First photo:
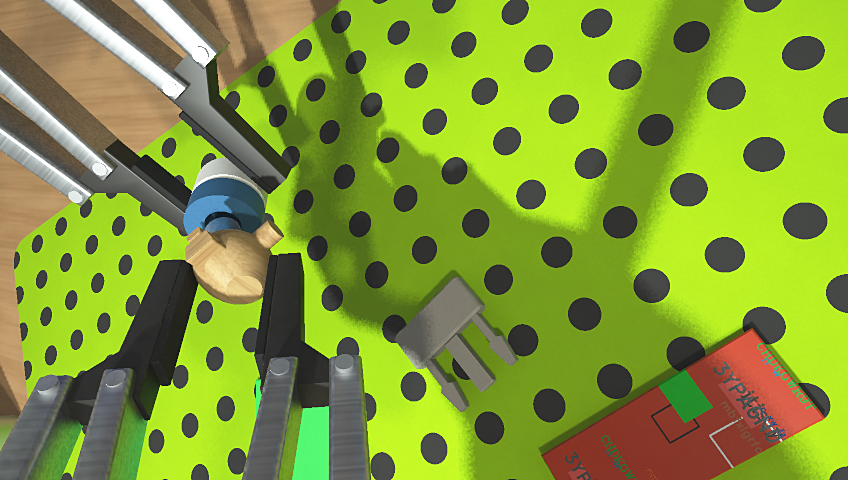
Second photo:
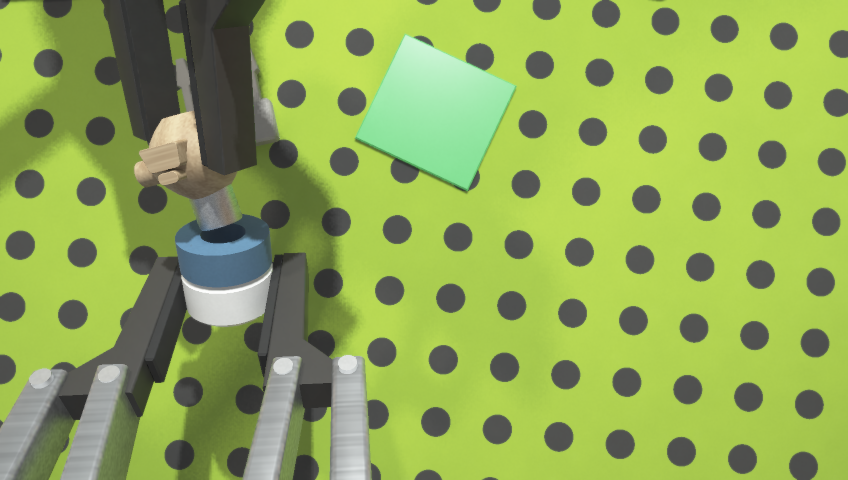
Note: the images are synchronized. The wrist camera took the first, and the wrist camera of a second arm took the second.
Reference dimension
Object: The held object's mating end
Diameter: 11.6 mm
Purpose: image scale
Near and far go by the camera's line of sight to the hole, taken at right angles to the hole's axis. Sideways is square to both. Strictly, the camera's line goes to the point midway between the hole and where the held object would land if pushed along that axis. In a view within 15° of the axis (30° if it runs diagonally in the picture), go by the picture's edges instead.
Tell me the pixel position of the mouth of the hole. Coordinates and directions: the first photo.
(223, 225)
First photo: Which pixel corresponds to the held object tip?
(221, 231)
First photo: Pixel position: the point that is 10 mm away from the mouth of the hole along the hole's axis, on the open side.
(218, 245)
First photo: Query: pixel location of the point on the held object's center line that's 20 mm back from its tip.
(236, 268)
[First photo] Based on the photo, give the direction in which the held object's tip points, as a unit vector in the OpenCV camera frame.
[-0.45, -0.57, 0.69]
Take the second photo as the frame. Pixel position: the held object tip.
(222, 223)
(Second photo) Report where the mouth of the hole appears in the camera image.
(223, 233)
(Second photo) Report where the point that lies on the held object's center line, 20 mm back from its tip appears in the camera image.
(195, 152)
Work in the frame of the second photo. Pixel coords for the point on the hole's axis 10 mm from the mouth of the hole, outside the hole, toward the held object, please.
(218, 199)
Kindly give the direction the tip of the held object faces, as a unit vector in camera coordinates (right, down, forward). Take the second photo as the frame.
[0.26, 0.93, 0.27]
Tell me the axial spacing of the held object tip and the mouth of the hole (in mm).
2.8 mm
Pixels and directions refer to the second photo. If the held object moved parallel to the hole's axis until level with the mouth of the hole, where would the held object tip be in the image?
(223, 232)
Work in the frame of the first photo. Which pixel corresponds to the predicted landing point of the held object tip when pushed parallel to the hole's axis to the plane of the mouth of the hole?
(223, 225)
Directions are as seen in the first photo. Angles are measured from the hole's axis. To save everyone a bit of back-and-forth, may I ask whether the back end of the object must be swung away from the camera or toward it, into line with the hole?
Away
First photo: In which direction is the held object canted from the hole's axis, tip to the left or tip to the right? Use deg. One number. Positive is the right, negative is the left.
-19
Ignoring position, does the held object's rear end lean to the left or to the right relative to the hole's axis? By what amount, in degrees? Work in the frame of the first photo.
Right, 19°
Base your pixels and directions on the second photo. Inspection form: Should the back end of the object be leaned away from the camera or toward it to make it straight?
The back end should be leaned 18° toward the camera.
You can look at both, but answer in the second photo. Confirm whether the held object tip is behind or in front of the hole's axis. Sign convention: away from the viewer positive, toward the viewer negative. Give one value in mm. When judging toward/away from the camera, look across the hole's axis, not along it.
0.1
